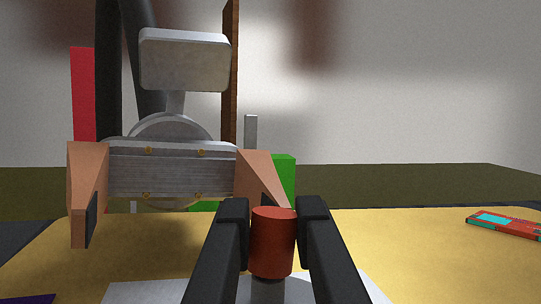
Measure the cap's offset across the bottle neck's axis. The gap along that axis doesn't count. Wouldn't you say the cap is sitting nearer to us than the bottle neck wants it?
Yes
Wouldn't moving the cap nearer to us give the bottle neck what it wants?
No
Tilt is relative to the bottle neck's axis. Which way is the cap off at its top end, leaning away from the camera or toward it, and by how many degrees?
Away from the camera, 3°
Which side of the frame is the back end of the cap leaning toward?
Right
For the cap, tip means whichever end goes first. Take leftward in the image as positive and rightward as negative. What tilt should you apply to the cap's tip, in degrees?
-4°
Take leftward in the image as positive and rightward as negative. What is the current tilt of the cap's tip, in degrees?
4°
